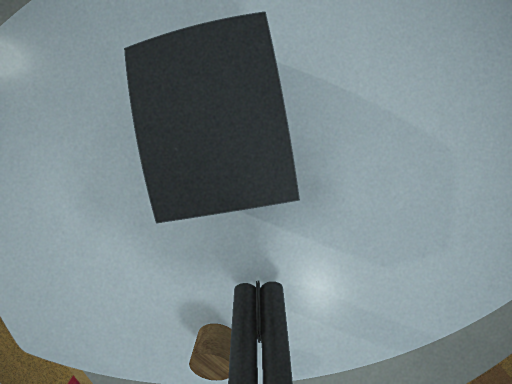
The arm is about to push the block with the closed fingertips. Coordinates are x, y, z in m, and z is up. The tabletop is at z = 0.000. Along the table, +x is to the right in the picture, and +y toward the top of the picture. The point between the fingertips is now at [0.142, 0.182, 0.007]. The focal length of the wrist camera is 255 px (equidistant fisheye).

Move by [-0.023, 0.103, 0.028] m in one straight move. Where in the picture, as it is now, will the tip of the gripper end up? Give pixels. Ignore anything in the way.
[197, 79]

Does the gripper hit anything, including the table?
Yes

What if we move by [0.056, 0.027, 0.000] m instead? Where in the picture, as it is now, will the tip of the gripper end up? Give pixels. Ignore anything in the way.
[361, 241]

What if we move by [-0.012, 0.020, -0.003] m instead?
[235, 253]

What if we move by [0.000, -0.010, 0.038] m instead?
[257, 350]

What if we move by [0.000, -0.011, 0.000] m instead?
[258, 303]
